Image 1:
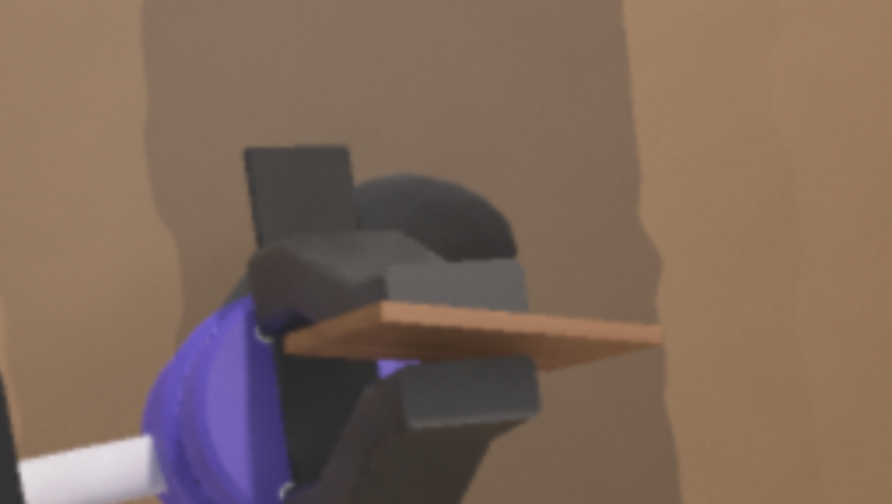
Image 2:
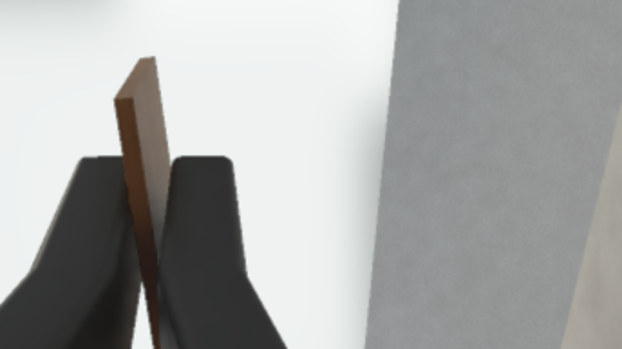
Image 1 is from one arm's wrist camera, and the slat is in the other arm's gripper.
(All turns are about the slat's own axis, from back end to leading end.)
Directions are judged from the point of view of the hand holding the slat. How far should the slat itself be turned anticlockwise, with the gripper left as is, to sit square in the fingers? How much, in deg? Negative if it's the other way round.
-7
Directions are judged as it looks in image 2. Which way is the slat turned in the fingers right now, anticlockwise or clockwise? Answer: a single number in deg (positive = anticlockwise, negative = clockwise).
7
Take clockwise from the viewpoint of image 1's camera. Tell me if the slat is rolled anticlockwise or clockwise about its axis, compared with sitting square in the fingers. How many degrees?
Clockwise, 7°
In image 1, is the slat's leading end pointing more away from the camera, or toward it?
Toward
